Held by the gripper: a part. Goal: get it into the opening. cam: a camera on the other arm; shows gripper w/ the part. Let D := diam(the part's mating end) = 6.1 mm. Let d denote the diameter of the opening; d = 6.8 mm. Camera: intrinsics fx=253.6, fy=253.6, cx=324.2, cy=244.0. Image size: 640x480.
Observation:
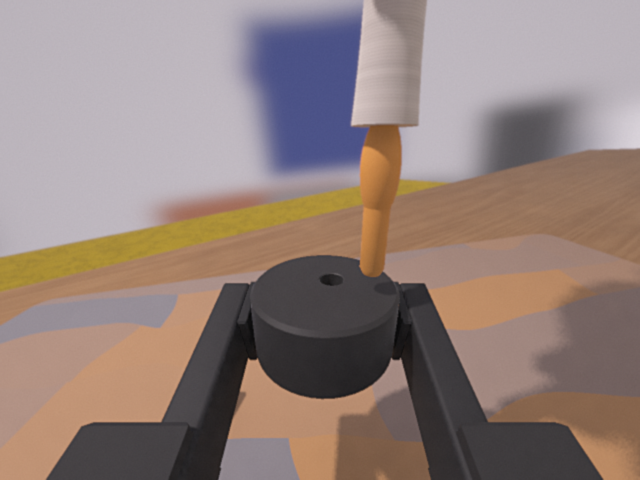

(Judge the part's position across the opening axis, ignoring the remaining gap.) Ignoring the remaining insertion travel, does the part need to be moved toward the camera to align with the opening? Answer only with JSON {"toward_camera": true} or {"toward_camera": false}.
{"toward_camera": false}
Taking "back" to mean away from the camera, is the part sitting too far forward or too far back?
too far forward
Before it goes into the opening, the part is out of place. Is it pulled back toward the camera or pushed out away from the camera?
Pulled back
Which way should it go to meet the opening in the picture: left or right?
Left
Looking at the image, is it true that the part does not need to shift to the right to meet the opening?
Yes
